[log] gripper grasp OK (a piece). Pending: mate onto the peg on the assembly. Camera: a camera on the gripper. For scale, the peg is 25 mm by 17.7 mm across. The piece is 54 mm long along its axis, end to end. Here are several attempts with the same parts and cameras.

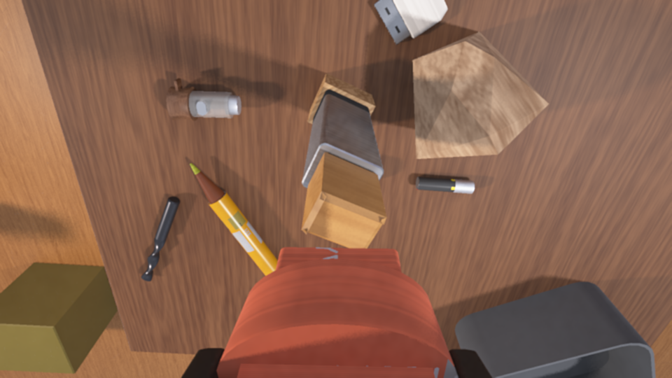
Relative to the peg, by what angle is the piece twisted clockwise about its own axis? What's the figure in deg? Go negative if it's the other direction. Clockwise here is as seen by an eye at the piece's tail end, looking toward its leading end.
-25
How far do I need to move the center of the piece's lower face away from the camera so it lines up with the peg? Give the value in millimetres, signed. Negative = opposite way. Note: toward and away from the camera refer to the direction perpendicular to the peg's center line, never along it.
-1

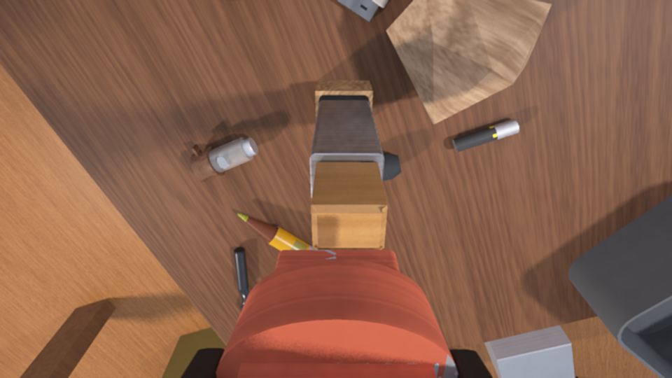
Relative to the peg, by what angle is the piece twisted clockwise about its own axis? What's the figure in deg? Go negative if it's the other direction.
0
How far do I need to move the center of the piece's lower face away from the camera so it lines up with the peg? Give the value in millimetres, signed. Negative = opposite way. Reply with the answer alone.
-4

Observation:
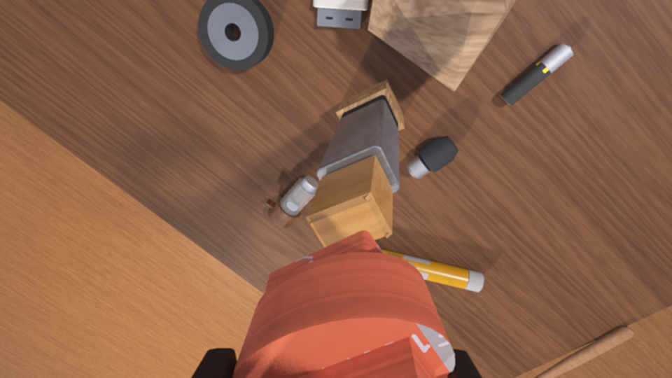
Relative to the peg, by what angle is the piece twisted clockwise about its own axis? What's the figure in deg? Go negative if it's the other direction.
-3
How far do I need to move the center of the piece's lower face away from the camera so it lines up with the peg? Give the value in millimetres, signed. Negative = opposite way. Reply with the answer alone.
-3

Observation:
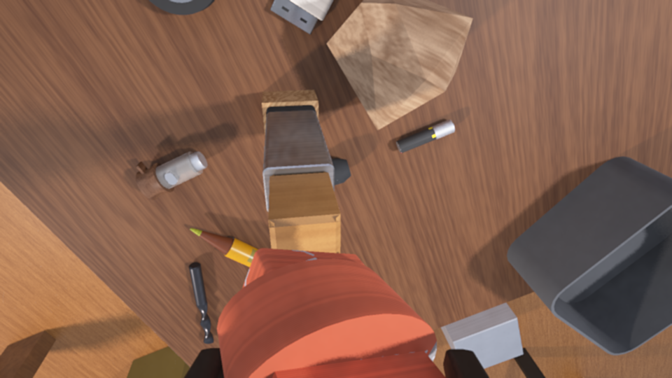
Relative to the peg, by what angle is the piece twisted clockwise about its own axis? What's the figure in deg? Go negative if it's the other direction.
24
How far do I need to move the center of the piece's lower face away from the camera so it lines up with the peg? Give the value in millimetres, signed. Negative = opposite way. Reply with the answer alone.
4

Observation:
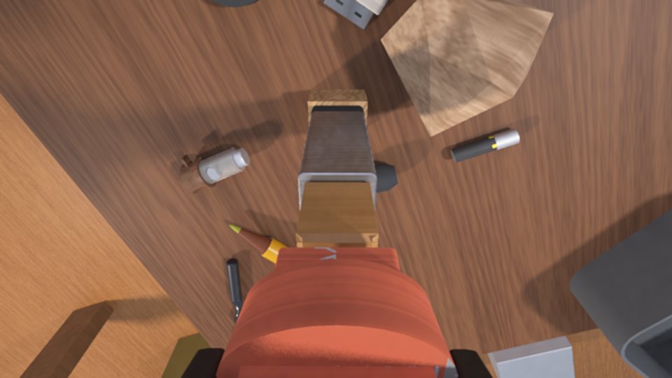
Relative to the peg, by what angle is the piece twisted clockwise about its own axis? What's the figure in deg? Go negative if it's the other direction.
0
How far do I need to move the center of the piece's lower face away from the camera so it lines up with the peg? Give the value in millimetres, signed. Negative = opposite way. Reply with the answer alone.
0
